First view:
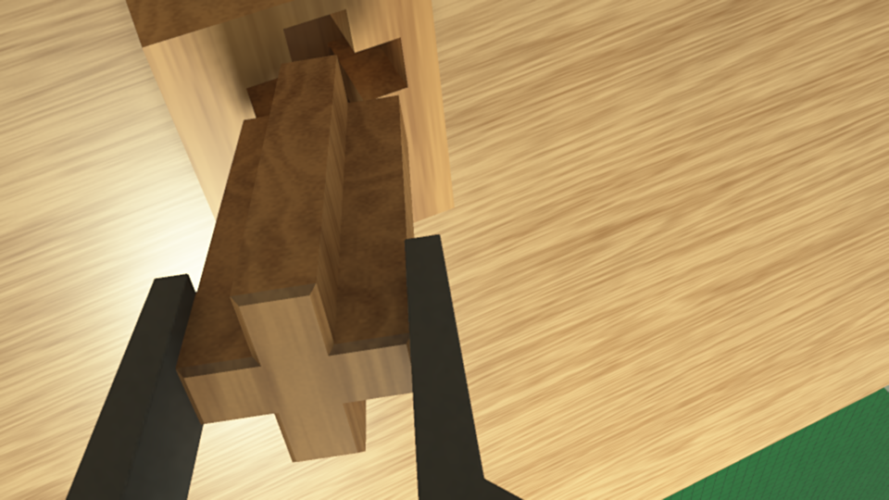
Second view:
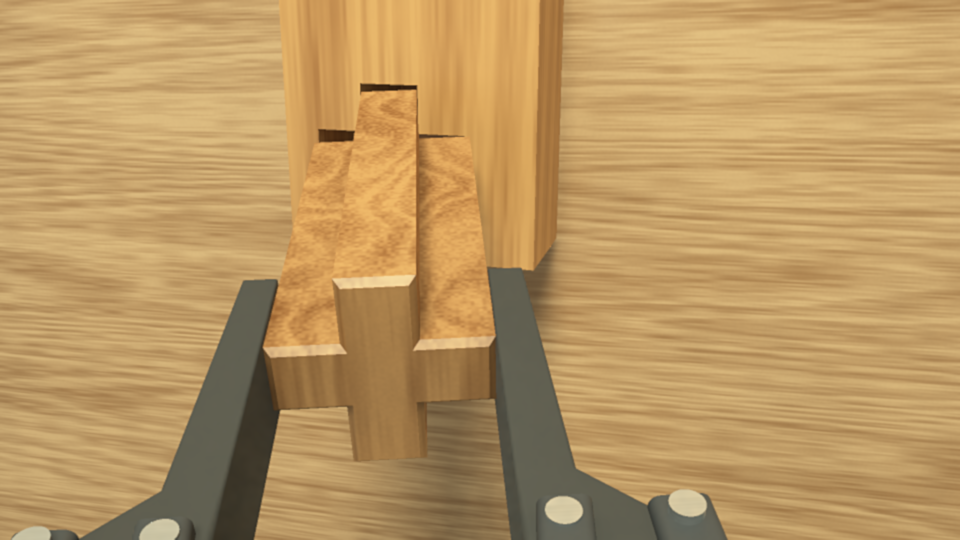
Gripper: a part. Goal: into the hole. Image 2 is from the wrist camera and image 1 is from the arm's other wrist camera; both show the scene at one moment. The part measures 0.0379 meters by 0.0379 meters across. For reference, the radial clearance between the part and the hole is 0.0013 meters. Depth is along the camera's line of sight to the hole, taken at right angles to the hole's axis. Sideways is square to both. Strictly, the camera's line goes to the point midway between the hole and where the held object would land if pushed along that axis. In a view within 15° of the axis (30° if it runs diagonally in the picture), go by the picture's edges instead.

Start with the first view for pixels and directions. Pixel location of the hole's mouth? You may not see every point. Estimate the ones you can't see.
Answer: [331, 87]

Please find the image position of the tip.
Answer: [327, 129]

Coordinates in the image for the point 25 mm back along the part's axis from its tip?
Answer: [322, 181]

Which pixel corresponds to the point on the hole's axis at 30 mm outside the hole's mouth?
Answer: [372, 158]

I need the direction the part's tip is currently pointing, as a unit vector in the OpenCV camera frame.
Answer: [-0.07, -0.58, 0.81]

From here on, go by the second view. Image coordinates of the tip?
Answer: [394, 162]

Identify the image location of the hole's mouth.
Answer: [390, 162]

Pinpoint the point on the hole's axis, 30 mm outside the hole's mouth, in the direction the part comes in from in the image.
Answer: [345, 185]

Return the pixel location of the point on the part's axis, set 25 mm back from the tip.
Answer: [391, 207]

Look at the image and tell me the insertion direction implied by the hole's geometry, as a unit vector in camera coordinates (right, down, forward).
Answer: [0.26, -0.29, 0.92]

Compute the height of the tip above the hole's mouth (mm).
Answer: 12 mm

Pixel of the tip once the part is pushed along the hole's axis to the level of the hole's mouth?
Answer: [410, 154]

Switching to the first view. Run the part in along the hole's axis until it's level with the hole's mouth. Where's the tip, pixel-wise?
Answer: [312, 102]

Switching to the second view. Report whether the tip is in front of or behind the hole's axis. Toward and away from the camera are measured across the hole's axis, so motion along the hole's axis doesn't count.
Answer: in front

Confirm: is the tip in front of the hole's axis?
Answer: yes

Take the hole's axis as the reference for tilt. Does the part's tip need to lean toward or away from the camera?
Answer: It needs to lean toward the camera.

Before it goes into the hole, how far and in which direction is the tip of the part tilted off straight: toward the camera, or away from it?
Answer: 10.4° away from the camera

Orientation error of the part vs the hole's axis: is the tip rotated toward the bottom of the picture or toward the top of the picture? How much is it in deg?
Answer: up, 20.1°

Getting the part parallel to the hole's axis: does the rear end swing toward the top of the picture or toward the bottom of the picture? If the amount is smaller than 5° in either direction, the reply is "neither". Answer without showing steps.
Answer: up

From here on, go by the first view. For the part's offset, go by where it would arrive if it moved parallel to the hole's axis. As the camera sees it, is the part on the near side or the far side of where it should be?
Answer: the far side
